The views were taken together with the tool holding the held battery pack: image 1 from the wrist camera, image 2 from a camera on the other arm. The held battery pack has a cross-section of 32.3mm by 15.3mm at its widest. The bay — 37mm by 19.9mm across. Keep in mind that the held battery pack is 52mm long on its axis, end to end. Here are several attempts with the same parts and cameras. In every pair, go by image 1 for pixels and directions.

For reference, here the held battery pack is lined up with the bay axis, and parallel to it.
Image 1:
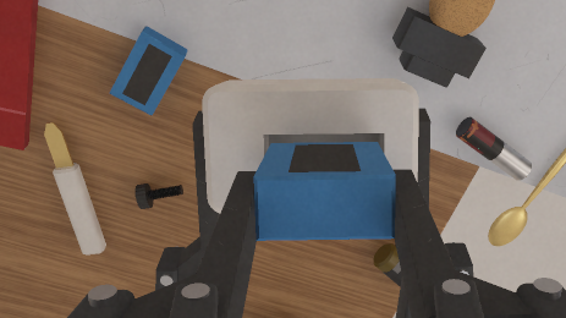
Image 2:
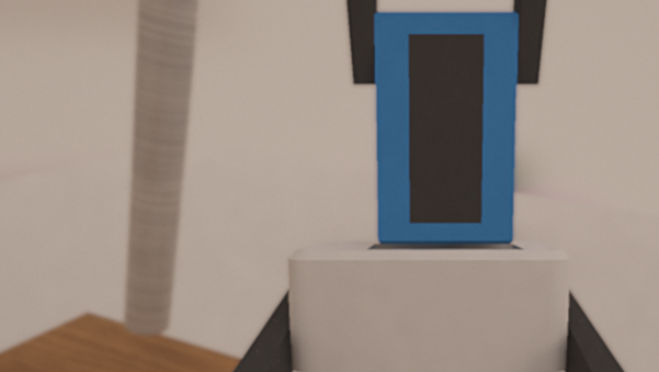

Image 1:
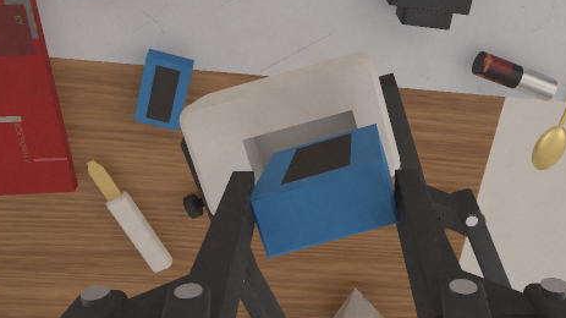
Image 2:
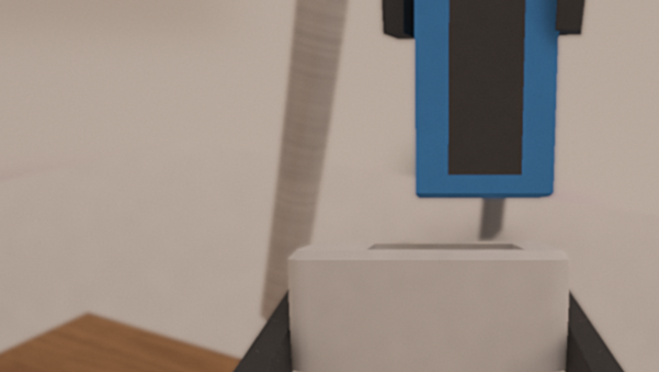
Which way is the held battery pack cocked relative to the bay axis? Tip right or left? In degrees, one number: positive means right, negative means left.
0

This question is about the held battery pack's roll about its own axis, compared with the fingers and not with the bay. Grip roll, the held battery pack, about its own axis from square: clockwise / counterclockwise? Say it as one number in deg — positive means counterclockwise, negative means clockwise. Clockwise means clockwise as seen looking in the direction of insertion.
16

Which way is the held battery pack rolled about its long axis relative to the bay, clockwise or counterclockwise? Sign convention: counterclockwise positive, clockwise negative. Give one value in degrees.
1

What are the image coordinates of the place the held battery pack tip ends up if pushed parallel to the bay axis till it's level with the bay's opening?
[333, 152]

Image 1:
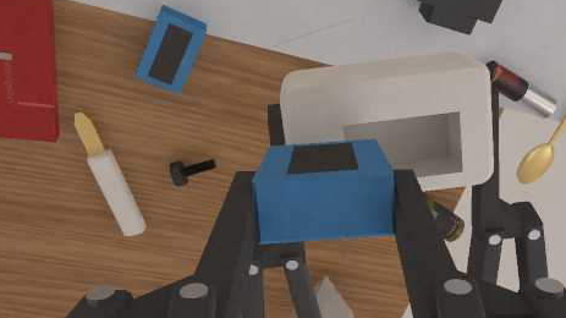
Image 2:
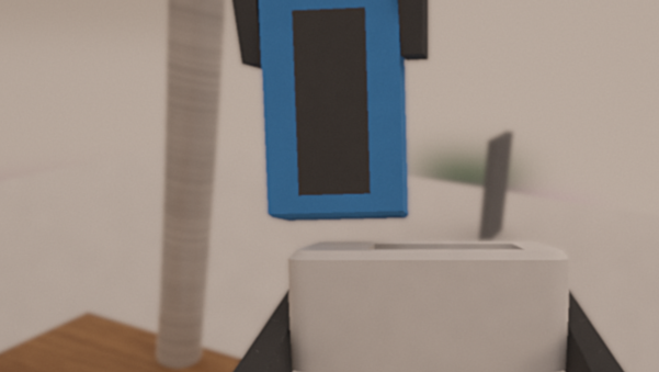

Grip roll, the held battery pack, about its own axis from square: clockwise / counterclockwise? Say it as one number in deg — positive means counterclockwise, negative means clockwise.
3

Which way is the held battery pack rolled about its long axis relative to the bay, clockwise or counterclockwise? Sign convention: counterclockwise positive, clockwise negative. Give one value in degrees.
-3

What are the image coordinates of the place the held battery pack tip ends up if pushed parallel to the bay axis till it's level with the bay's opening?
[323, 160]

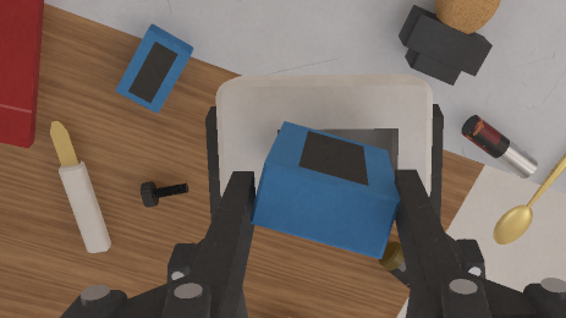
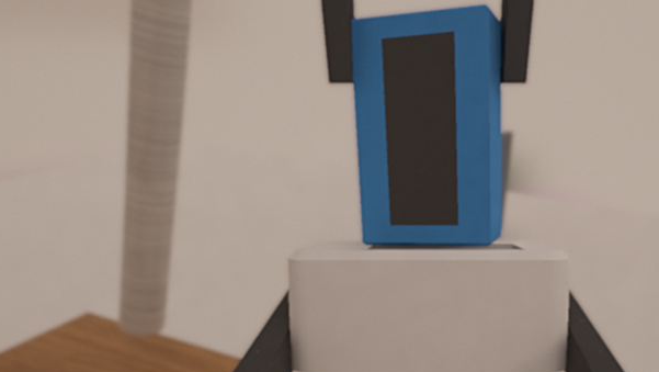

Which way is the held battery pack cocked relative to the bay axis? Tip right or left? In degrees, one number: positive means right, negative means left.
2

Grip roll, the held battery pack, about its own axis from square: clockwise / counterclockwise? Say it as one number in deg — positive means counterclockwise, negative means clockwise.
-17

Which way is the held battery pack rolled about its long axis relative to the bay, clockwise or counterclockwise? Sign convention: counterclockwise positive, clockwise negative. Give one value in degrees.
-17

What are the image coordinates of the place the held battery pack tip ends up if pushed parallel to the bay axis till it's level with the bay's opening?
[329, 158]
